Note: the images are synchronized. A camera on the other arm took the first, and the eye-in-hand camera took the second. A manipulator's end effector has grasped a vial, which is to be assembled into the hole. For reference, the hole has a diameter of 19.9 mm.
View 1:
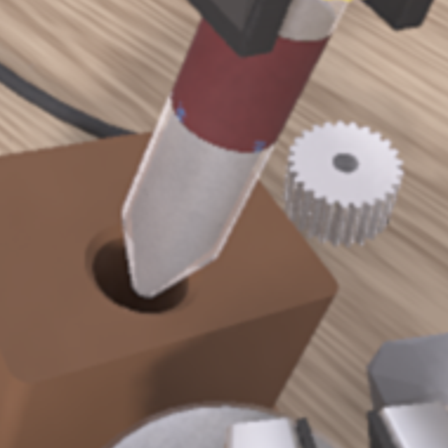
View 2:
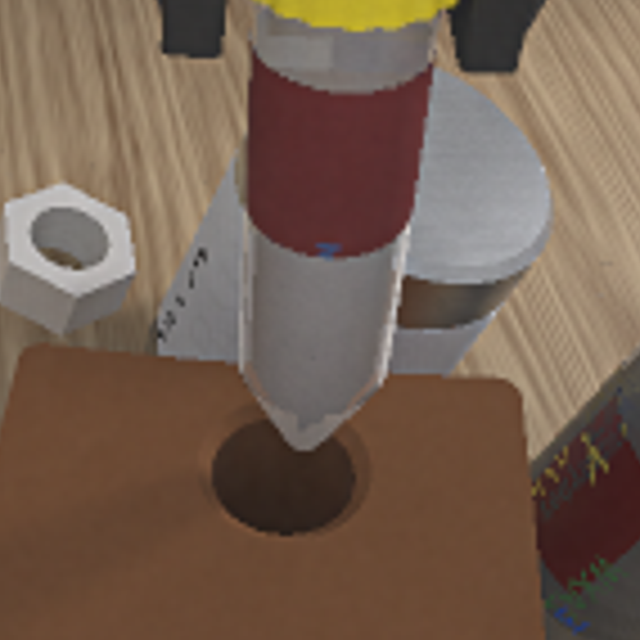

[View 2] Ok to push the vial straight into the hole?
No. Swing the vial's tail end 2° to the right and 2° toward the viewer, pivoting on its tip. Shift the vial 1.9 mm to the left and 5.1 mm toward the viewer. Then push it straight in.
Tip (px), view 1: (145, 286)
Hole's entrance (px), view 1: (143, 267)
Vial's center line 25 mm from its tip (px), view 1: (186, 197)
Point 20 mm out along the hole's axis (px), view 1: (169, 195)
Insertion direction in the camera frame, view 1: [-0.26, 0.77, 0.59]
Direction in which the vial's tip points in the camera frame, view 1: [-0.30, 0.75, 0.59]
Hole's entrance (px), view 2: (284, 467)
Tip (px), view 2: (303, 437)
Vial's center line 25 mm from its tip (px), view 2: (316, 320)
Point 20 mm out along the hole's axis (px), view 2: (298, 382)
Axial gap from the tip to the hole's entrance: 0.7 mm
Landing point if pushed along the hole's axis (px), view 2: (303, 439)
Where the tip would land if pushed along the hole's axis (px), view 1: (144, 288)
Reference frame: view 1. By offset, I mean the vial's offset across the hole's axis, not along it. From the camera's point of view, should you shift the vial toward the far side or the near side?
The far side
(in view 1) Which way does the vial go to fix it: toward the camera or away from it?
Away from the camera, 5.2 mm.
